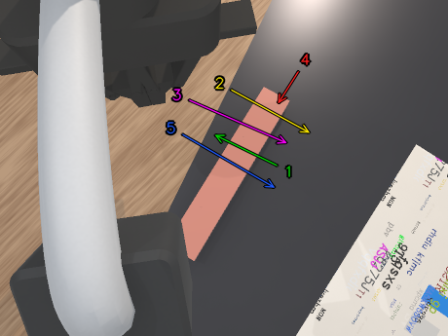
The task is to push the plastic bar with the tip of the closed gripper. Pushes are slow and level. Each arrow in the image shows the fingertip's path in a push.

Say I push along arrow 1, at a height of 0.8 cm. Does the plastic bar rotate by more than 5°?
Yes.
